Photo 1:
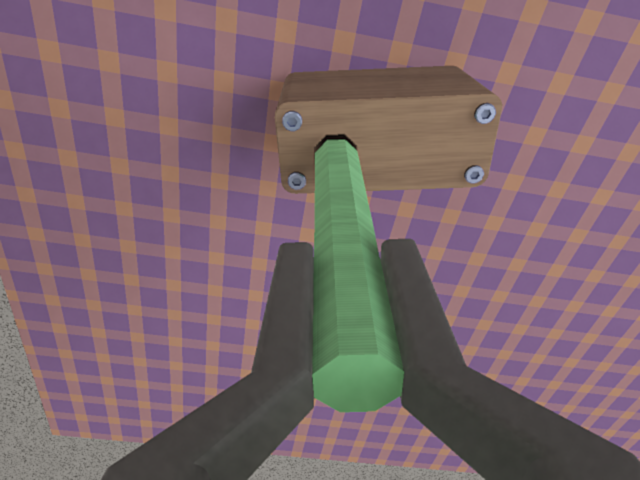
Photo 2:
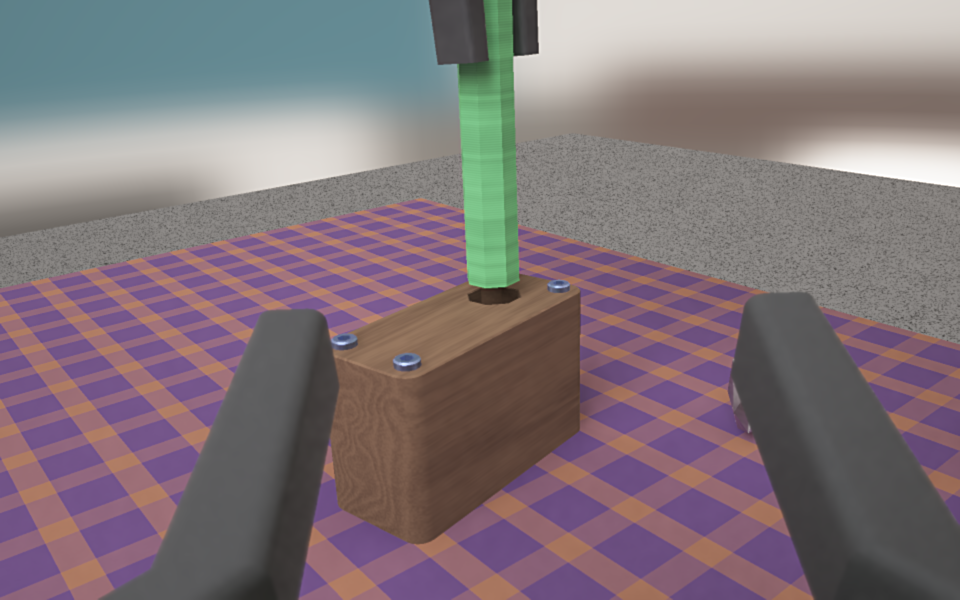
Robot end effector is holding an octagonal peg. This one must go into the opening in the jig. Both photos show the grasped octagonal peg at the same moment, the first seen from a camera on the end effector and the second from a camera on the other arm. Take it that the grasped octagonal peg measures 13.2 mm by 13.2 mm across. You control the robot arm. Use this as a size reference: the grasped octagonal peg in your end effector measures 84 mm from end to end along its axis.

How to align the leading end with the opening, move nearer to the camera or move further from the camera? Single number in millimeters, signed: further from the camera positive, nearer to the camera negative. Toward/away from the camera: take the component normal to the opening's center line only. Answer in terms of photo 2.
0.0
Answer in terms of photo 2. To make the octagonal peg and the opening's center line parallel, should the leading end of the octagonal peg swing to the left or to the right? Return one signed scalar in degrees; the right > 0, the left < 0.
0
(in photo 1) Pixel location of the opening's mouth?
(335, 154)
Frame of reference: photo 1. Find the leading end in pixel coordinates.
(336, 160)
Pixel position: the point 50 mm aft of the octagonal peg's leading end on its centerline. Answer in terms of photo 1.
(345, 251)
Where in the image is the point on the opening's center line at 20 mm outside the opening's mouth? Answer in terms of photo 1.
(338, 181)
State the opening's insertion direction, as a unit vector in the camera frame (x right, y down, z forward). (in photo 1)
[0.00, -0.55, 0.83]
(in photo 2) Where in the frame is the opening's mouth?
(494, 295)
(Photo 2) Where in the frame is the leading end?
(493, 279)
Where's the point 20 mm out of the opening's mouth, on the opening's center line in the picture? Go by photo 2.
(491, 223)
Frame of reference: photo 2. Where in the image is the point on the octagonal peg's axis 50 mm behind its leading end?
(485, 86)
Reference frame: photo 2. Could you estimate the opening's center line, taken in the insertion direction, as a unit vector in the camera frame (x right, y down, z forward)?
[0.04, 0.94, 0.35]
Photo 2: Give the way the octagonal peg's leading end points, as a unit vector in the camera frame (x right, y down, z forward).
[0.04, 0.94, 0.35]
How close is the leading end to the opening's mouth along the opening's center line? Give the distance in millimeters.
4.6 mm
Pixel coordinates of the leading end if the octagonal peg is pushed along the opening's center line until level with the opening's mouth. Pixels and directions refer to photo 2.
(493, 295)
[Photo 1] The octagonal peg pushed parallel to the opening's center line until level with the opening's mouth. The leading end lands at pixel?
(335, 154)
